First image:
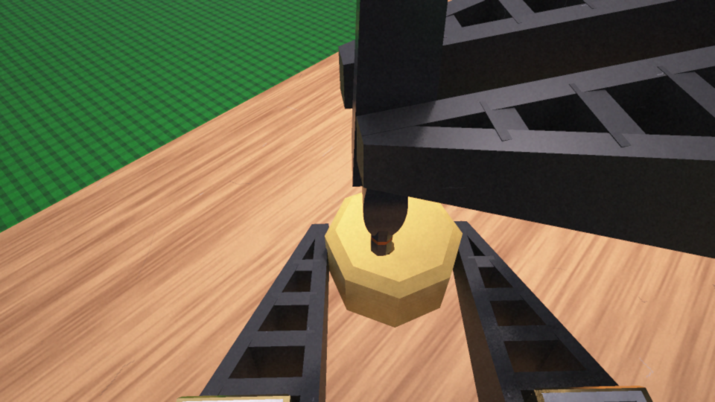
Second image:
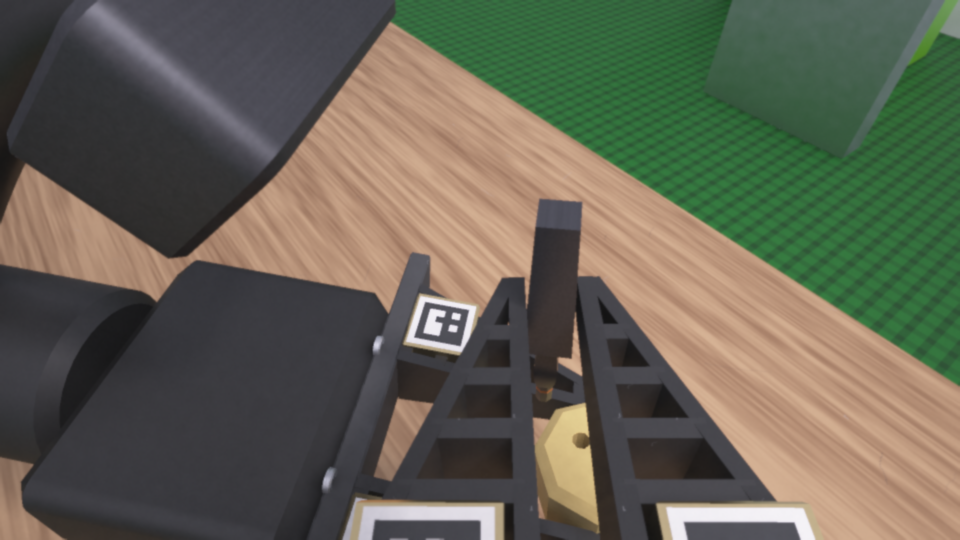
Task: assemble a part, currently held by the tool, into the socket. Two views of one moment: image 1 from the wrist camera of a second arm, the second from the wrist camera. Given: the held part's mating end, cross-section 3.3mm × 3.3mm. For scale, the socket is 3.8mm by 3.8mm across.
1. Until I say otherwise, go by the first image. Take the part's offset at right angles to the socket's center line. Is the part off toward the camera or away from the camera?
toward the camera

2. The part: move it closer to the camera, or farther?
Farther
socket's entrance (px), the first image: (384, 246)
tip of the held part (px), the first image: (380, 247)
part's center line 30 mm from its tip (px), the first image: (391, 93)
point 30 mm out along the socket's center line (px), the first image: (393, 134)
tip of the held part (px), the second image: (543, 394)
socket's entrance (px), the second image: (581, 440)
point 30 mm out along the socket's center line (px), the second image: (595, 361)
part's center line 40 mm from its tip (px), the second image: (555, 259)
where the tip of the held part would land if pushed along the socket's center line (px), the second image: (541, 427)
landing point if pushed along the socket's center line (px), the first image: (377, 287)

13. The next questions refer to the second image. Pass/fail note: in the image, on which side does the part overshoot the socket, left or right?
Left

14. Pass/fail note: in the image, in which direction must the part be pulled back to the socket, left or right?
Right
